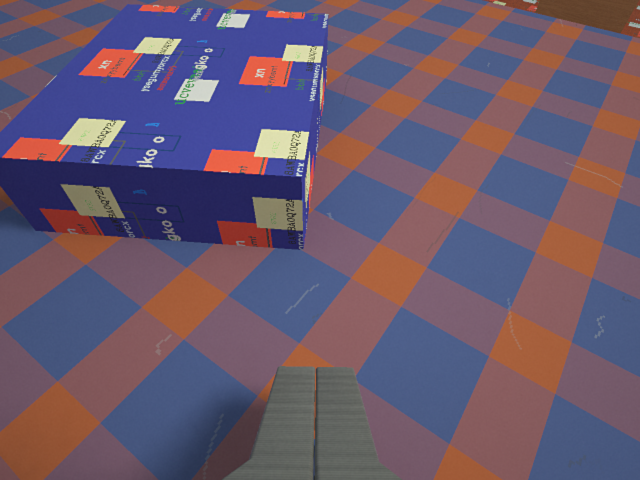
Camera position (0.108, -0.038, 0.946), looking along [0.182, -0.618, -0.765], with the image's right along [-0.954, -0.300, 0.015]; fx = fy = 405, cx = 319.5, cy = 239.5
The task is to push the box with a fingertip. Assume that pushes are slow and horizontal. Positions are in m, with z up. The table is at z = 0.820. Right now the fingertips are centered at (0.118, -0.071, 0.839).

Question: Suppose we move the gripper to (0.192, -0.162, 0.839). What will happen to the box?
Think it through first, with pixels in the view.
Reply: The push goes from (315, 407) to (213, 144).
In the view, it goes mostly up.
The center of mass is at (201, 107).
The push's line passes through the center of mass.
Pushing up, through the center of mass, slides it with almost no turn.
Answer: It slides along with almost no turn.

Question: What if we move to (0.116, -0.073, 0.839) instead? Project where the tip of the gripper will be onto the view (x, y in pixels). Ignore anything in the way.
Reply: (323, 400)

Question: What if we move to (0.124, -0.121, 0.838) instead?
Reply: (342, 256)

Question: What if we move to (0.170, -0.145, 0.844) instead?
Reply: (244, 171)

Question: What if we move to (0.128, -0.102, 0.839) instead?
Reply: (314, 297)
